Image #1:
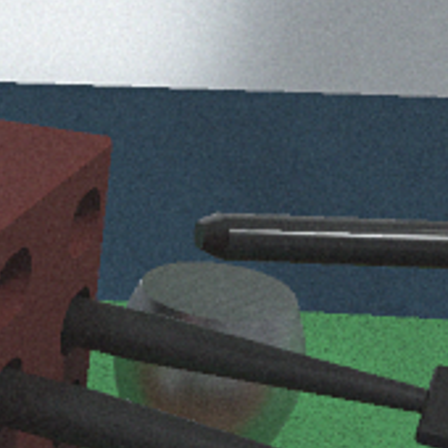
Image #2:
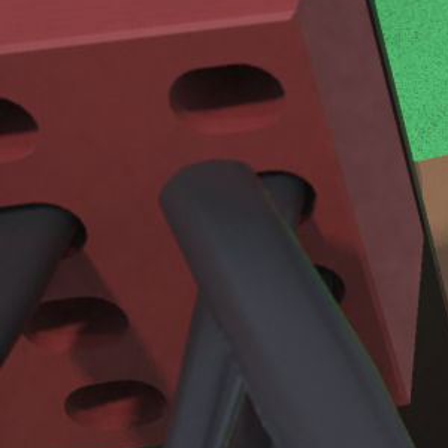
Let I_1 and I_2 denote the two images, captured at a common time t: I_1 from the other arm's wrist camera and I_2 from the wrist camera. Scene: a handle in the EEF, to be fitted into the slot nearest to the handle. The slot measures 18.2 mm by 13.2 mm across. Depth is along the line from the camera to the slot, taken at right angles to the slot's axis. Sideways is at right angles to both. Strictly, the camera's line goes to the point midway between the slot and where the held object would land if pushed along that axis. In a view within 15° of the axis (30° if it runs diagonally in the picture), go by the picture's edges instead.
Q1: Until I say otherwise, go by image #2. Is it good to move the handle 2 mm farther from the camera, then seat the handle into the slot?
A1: Not yet. Swing the handle's back end 23° left and 14° farther from the camera, pivoting on its leading end. Roll it 10° counterclockwise, as seen from its back end. Then make that move, and slide it straight in.
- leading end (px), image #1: (198, 235)
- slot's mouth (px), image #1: (85, 222)
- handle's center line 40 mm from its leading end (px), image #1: (409, 243)
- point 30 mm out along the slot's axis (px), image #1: (236, 251)
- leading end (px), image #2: (200, 176)
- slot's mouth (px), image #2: (227, 99)
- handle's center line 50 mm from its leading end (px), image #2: (319, 392)
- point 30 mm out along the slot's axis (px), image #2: (184, 218)
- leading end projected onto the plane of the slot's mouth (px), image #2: (231, 91)
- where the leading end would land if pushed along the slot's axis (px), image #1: (87, 214)

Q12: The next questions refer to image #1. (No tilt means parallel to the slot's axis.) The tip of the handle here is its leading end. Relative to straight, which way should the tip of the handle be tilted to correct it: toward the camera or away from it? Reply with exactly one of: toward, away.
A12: away
